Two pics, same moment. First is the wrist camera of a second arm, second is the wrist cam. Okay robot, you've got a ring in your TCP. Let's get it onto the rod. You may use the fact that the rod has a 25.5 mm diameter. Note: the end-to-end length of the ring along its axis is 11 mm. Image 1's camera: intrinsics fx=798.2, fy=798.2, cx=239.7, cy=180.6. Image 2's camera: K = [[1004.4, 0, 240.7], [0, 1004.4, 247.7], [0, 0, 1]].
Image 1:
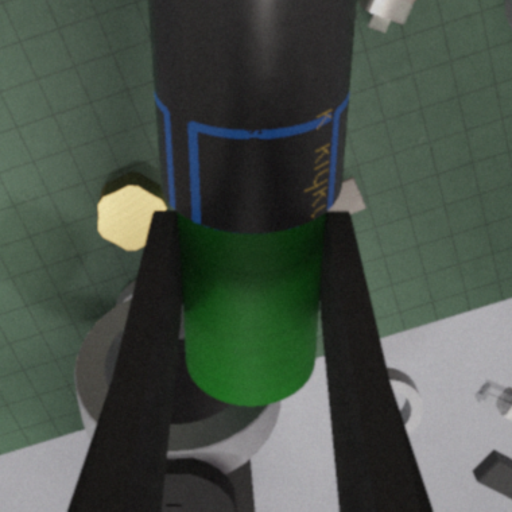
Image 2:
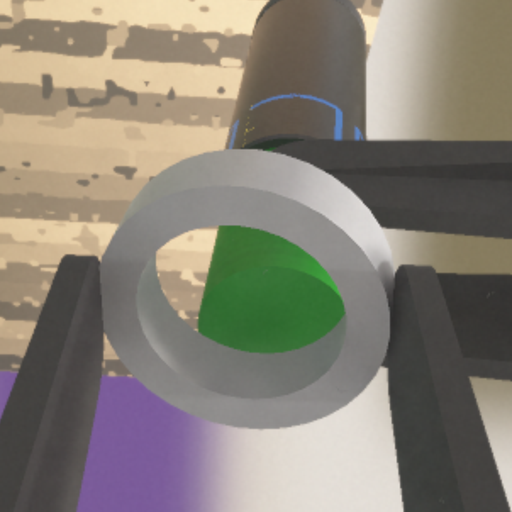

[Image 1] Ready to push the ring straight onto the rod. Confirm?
No. Swing the ring's tail end 5.0 deg to the near side, pivoting on its leading end. Shift the ring 14.4 mm right and 4.4 mm to the near side. Then guide it straight on.
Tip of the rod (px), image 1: [250, 355]
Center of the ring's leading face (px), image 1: [179, 360]
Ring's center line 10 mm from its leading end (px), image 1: [181, 390]
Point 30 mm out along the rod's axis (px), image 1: [250, 453]
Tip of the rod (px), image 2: [274, 331]
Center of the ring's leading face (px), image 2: [253, 273]
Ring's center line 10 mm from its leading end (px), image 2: [241, 312]
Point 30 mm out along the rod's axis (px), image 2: [259, 464]
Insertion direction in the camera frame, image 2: [0.10, -0.54, 0.84]
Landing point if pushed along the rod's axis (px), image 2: [256, 254]
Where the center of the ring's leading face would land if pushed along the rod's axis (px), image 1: [177, 342]

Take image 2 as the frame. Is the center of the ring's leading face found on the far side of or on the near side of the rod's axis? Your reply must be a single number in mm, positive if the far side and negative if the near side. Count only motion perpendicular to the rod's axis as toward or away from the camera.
-14.3

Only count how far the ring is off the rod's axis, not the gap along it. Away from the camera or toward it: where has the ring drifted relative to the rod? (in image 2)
Toward it
